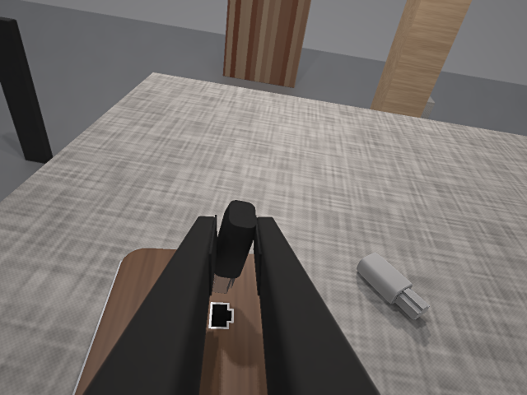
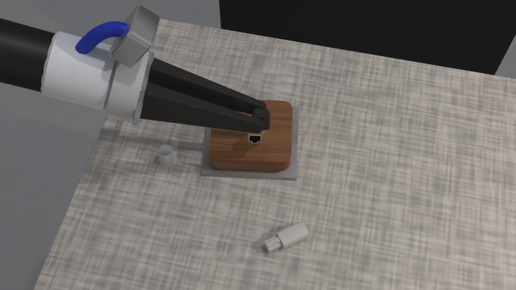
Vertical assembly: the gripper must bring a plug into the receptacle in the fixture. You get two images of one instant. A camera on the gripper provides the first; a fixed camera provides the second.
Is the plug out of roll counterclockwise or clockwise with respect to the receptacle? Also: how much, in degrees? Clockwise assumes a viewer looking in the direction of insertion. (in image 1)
0 deg
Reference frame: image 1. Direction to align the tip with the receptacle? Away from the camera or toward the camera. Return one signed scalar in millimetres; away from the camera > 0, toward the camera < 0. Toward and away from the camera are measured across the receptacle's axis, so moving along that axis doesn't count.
-7
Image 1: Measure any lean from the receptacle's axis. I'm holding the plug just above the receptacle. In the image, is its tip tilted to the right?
No
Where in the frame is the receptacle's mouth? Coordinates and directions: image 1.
x=219, y=315
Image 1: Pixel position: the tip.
x=220, y=282
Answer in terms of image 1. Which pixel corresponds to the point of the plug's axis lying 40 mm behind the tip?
x=240, y=221
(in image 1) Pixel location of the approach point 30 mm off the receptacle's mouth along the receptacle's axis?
x=223, y=274
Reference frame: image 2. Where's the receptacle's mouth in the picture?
x=254, y=138
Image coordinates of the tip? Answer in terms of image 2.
x=261, y=130
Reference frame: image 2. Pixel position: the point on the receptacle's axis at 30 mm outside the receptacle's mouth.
x=254, y=123
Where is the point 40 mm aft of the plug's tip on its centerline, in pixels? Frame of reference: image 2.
x=261, y=114
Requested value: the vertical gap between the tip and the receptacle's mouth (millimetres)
15 mm
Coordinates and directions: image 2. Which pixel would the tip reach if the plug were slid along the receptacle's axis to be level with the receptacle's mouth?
x=261, y=138
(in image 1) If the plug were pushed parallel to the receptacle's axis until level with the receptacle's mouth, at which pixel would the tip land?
x=218, y=301
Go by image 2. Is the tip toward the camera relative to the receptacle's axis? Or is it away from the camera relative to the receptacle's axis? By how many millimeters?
0 mm
